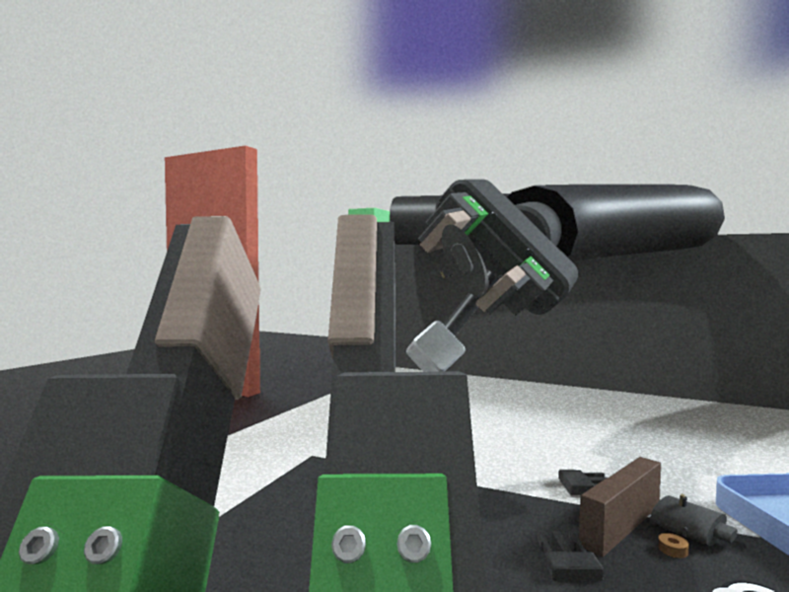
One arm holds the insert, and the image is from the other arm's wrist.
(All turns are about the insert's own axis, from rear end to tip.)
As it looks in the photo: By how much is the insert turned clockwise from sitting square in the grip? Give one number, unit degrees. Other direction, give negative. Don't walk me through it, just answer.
19
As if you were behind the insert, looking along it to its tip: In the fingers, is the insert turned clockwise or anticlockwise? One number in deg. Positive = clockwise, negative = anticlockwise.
-19
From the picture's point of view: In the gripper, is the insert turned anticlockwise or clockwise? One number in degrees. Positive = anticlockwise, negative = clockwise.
-19
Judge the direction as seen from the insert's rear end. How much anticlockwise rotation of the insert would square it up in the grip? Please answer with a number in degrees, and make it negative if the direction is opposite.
-19
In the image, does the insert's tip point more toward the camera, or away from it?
Toward
